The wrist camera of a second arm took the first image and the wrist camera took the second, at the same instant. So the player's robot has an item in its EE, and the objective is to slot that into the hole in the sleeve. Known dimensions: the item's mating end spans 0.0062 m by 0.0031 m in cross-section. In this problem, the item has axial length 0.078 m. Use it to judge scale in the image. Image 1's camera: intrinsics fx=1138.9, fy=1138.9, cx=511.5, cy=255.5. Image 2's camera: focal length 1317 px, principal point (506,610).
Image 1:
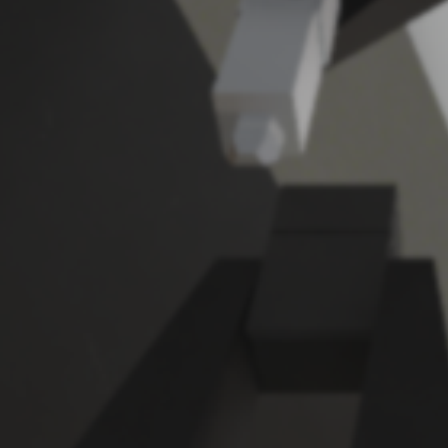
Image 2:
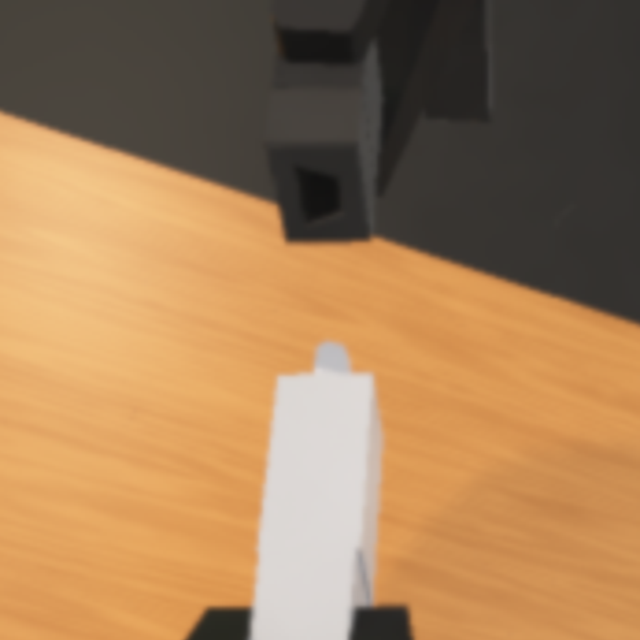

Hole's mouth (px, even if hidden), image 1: (343,213)
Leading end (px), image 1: (247,159)
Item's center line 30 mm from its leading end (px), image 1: (285,31)
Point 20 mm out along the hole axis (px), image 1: (361,114)
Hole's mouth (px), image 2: (319,197)
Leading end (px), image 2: (336,353)
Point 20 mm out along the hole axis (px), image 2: (303,346)
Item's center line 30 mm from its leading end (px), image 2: (315,596)
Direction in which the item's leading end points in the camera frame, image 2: [0.00, -0.85, 0.53]
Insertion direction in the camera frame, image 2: [0.00, -0.85, 0.53]
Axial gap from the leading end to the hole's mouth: 9 mm
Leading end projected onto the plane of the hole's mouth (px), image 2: (342,288)
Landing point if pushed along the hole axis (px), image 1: (233,208)

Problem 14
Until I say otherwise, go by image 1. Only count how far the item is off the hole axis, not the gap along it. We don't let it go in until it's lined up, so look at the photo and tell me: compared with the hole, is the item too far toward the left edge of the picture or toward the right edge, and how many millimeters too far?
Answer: Toward the left edge, 12 mm

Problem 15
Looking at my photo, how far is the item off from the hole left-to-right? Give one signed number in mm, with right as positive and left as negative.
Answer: -12 mm

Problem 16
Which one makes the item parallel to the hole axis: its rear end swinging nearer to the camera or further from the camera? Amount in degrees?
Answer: 0°

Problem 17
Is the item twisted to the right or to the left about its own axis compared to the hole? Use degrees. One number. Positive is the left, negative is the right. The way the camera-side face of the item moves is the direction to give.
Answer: 0

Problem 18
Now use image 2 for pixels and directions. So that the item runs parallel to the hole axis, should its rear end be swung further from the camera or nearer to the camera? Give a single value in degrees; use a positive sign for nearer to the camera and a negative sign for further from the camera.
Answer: 0
